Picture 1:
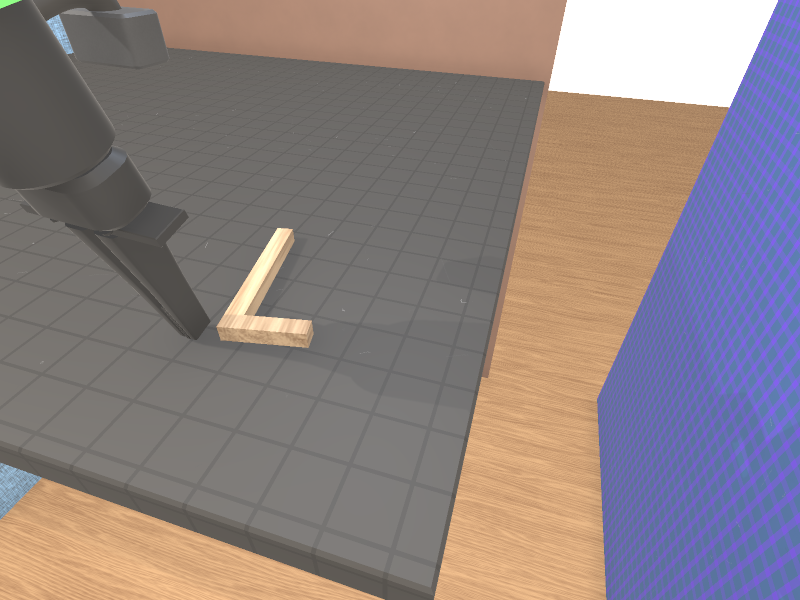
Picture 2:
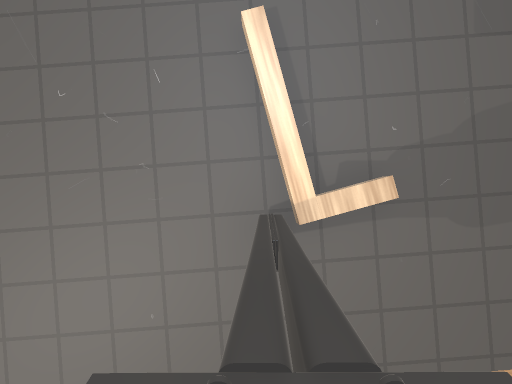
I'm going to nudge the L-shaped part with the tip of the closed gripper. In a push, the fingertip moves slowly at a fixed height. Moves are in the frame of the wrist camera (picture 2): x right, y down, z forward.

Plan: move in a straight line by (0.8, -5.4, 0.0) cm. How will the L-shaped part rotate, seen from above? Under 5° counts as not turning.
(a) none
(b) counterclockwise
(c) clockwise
a

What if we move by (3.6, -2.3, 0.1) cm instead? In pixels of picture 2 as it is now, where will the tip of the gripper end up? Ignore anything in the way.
(326, 190)
